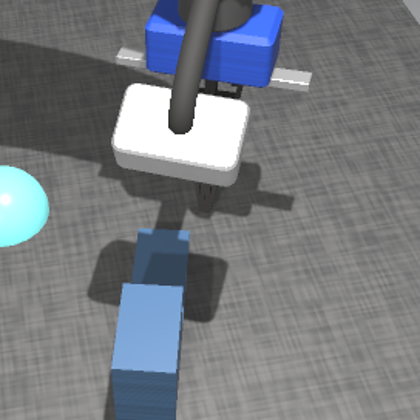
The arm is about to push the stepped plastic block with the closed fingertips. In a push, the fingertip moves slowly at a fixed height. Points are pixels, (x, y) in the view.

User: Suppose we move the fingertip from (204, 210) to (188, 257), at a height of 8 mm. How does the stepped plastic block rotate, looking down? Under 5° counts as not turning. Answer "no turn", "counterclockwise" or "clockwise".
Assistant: no turn
